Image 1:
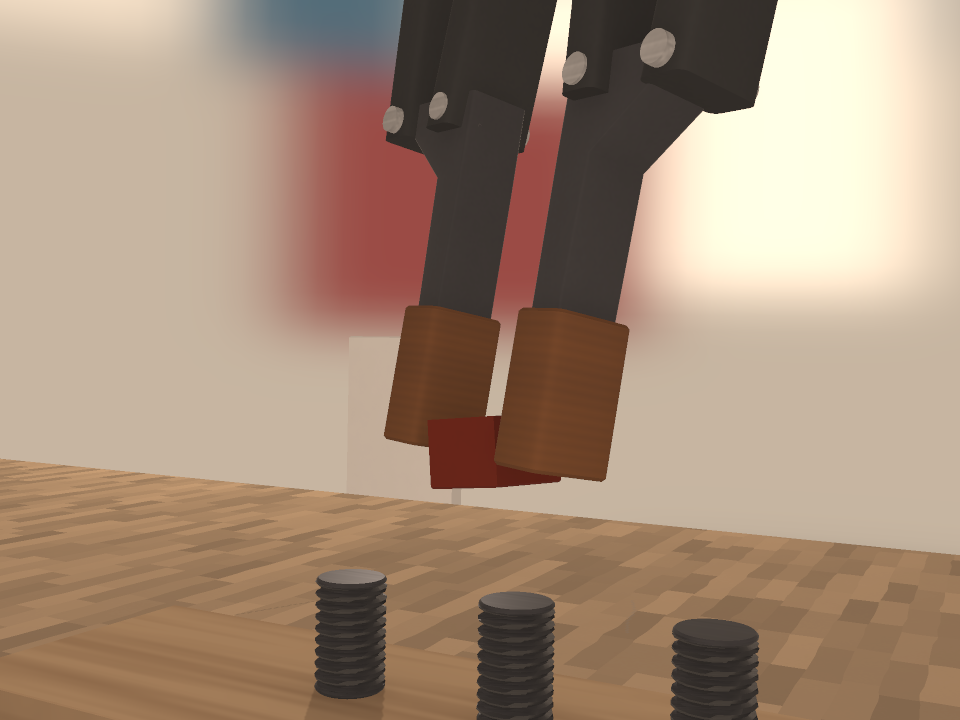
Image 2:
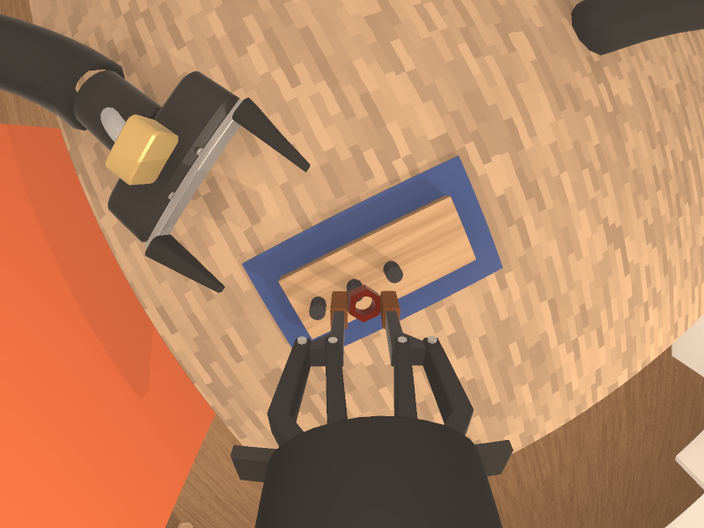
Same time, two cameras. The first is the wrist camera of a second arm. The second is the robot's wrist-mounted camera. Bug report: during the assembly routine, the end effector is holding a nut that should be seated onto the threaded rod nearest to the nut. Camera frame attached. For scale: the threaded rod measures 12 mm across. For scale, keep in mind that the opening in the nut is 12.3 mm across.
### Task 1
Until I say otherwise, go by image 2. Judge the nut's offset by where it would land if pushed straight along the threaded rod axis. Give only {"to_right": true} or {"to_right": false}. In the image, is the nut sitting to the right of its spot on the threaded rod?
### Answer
{"to_right": true}

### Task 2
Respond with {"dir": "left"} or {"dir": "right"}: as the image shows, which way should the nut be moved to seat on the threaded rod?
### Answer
{"dir": "left"}

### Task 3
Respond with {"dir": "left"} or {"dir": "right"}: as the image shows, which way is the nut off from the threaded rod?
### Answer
{"dir": "right"}

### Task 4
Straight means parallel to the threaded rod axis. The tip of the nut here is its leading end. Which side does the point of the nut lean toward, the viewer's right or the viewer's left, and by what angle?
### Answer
The viewer's left, 6°

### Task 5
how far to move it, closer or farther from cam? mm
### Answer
farther, 1.2 mm

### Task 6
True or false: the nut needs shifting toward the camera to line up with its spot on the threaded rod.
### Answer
False
